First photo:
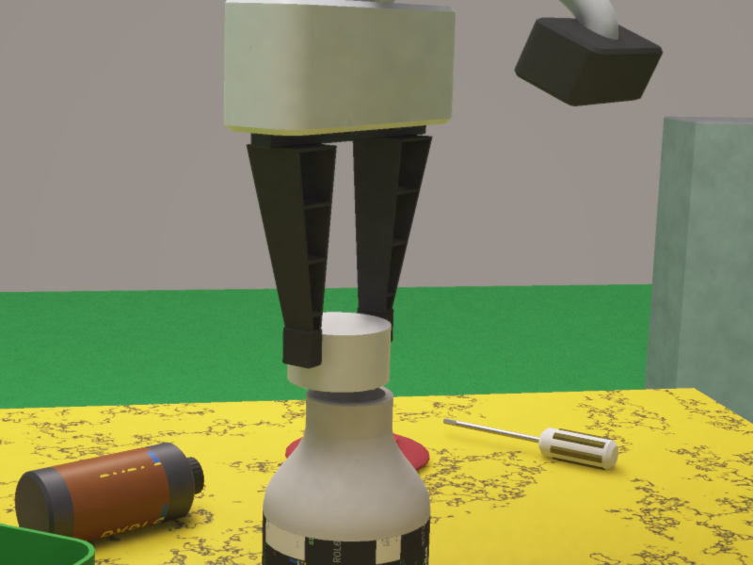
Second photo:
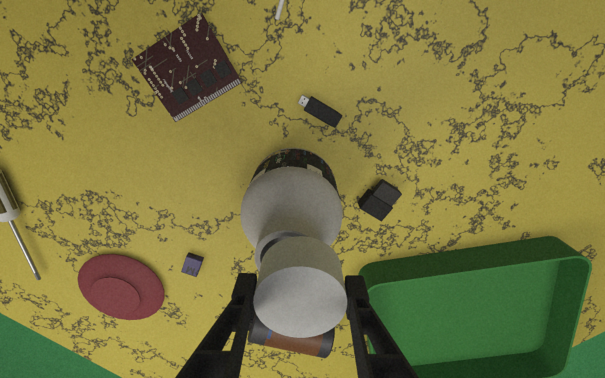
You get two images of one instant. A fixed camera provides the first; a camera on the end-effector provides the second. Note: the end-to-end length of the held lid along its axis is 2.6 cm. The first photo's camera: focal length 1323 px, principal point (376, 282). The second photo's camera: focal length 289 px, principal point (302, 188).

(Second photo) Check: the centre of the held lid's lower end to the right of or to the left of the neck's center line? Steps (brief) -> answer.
Leading end at (300, 270), neck at (287, 259)
Gap along the axis ≈ 8.2 mm
Pushed straight on, it lands at (301, 261)
Its miss has a component of 13.7 px to the right
Scale that way ≈ 1.67 px/mm
Offset = 13.7 / 1.67 = 8.2 mm
Final answer: Right
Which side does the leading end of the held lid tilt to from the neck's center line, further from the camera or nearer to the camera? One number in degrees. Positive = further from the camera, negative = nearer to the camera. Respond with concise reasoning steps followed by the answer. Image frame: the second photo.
Leading end at (300, 270)
20 mm back along its center line: (300, 295)
If it were straight, that would be at (300, 296)
The difference has a component of 0.0 px nearer to the camera
At about 1.5 px/mm, that's 0.0 / 1.5 = 0.0 mm
Its rear end leans asin(0.0 / 20) = 0° that way
Final answer: 0
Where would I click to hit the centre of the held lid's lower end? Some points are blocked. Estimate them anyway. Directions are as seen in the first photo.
(338, 378)
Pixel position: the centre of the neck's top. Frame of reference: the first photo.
(349, 392)
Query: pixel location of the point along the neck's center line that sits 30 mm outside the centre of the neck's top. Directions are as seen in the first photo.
(351, 328)
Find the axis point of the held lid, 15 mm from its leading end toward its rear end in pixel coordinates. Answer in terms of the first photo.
(339, 346)
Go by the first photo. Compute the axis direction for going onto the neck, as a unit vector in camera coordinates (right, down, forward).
[-0.03, 0.98, 0.19]
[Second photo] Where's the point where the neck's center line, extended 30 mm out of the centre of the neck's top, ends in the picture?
(284, 296)
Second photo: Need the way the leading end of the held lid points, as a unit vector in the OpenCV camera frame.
[0.01, -0.40, 0.92]
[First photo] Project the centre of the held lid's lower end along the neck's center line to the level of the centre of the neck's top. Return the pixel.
(337, 395)
